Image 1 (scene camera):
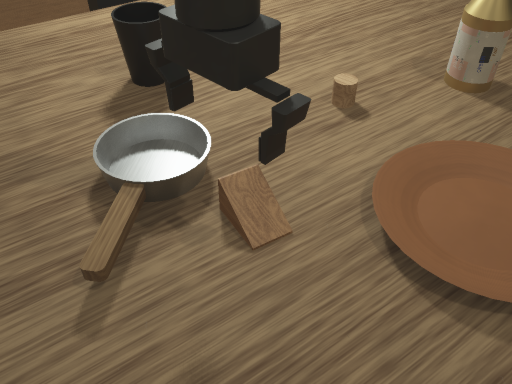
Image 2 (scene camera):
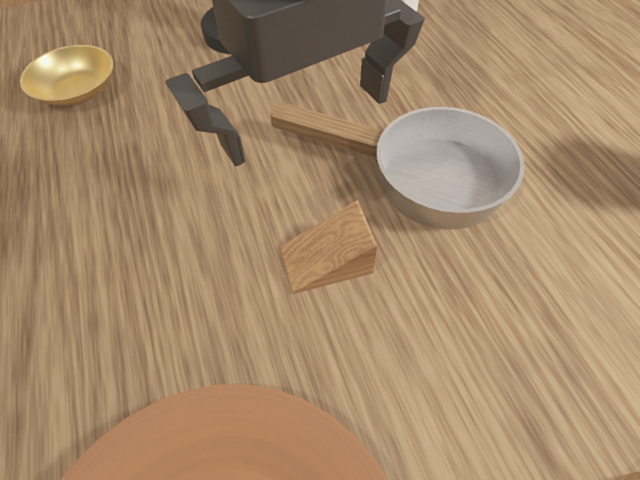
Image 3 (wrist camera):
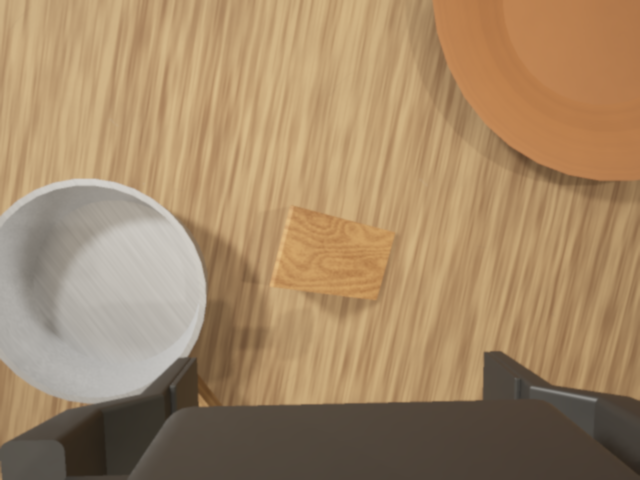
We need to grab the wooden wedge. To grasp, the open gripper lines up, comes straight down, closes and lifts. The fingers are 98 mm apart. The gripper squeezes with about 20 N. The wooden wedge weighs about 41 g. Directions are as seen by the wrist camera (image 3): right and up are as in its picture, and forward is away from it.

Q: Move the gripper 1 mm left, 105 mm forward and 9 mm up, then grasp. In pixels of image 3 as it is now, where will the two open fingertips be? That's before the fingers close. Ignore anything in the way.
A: [250, 309] and [411, 306]

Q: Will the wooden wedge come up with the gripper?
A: No
